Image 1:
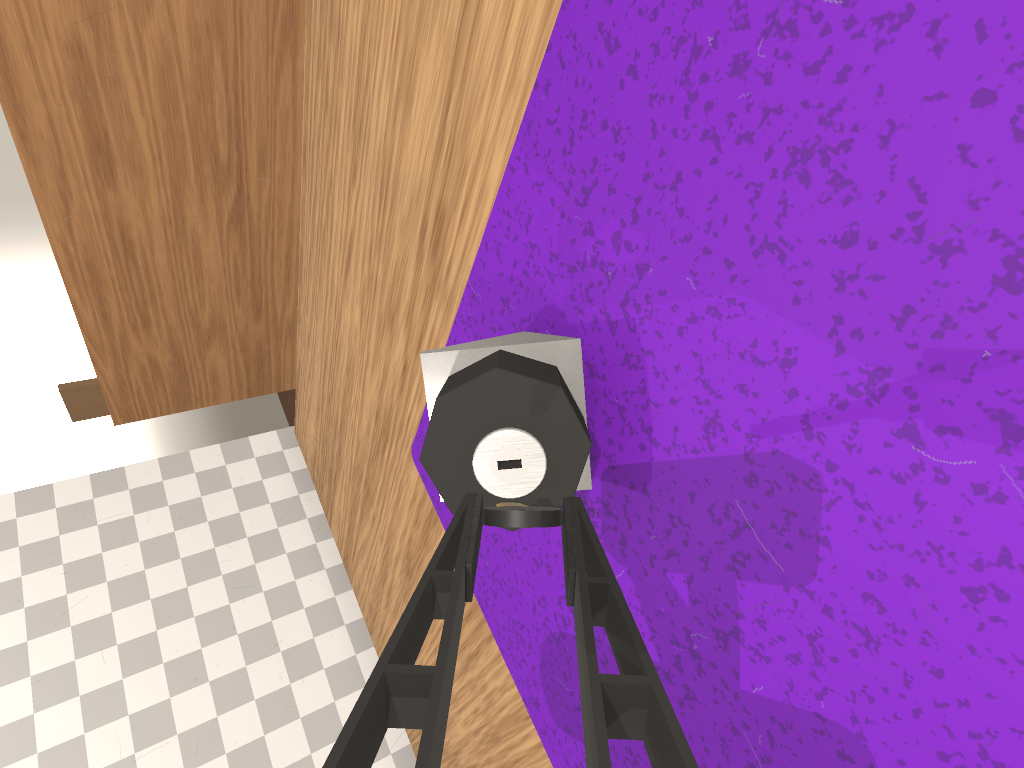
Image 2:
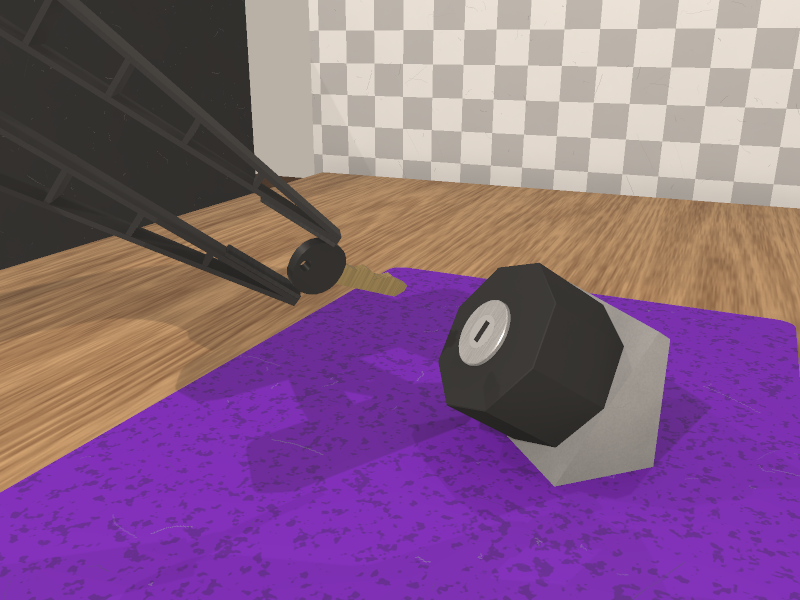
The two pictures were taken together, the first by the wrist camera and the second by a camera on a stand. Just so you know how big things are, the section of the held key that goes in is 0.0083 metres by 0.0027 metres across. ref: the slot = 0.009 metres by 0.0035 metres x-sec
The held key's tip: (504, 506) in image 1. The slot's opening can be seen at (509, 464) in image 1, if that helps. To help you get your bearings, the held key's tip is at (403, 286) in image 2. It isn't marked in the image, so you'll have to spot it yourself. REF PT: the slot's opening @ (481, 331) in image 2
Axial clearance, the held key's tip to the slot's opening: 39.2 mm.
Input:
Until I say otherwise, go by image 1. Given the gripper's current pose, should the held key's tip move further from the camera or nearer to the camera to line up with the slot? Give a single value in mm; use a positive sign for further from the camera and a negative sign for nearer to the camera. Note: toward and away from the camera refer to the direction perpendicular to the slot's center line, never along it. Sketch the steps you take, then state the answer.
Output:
Image 1: tip at (504, 506), slot at (509, 464)
Image 2: tip at (403, 286), slot at (481, 331)
Let g be the gap along the axis, d the offset away from image 1's camera, and s the offset to the right in image 1
s ≈ -0.5 mm
In image 1 it looks 13.0 mm out along the axis: 0.36 g + 0.93 d = 13.0
In image 2 it looks 32.4 mm out along the axis: 0.85 g + 0.51 d + 0.14 s = 32.4
Solving: g = 38.8 mm, d = -1.1 mm
Answer: 1.1
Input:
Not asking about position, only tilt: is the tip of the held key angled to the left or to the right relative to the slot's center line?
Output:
Left
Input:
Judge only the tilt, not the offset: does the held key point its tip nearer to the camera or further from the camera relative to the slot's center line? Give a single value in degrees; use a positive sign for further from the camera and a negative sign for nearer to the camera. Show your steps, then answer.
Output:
Tip at (504, 506)
30 mm back along its center line: (517, 513)
If it were straight, that would be at (500, 557)
The difference has a component of 40.4 px nearer to the camera
At about 3.53 px/mm, that's 40.4 / 3.53 = 11.4 mm
Its rear end leans asin(11.4 / 30) = 22° that way, so its tip points further from the camera
Answer: 22
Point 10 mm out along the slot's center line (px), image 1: (508, 474)
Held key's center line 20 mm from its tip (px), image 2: (362, 276)
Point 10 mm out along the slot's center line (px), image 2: (462, 320)
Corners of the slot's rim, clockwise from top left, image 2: (486, 320), (490, 323), (477, 342), (473, 339)
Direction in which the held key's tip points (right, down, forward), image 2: [0.70, 0.15, 0.70]
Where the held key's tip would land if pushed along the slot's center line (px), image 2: (483, 332)
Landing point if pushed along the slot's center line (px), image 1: (508, 461)
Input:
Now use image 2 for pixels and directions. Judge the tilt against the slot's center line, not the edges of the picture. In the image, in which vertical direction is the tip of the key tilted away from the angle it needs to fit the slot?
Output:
Up
